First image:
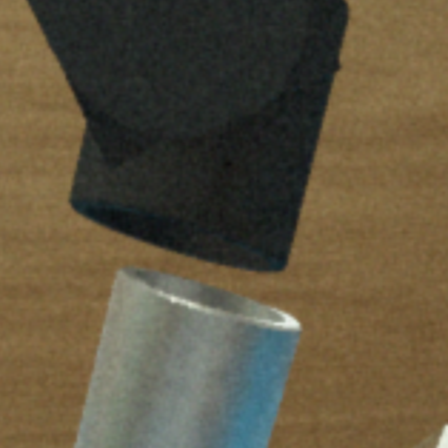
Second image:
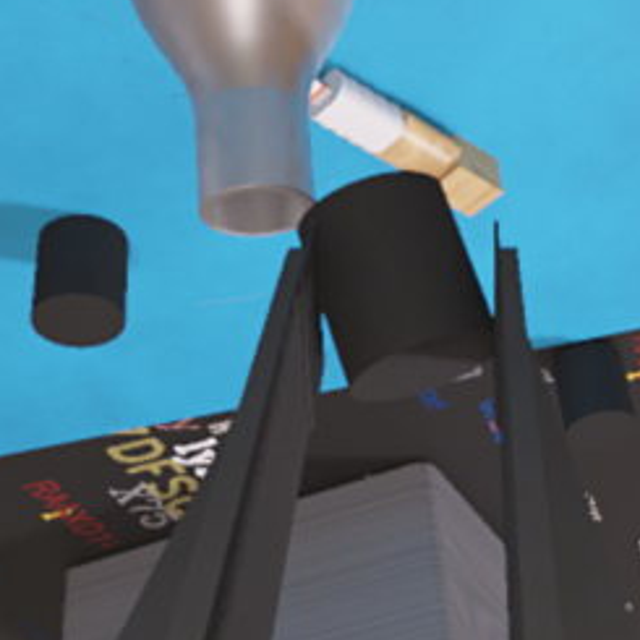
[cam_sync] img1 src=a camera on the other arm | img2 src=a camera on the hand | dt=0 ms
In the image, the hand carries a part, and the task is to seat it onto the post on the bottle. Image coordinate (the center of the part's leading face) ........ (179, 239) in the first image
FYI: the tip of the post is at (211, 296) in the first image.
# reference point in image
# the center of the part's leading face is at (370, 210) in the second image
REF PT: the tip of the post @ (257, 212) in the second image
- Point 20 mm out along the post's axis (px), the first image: (272, 66)
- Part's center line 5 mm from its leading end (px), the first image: (190, 190)
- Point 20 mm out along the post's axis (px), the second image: (266, 338)
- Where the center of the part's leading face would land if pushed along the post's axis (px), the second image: (368, 194)
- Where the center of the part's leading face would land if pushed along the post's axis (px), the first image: (172, 264)

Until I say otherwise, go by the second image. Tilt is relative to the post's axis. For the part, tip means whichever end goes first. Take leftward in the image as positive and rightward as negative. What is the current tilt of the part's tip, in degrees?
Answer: 13°

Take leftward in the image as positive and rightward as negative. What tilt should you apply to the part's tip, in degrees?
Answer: -13°

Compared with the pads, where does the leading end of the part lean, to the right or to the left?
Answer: Left

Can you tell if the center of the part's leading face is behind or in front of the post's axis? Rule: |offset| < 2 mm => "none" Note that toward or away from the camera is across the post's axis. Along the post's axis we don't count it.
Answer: In front

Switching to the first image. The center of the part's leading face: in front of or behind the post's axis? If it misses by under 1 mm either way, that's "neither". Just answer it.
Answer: Behind

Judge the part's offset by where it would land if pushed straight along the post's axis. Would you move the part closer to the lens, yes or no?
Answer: Yes
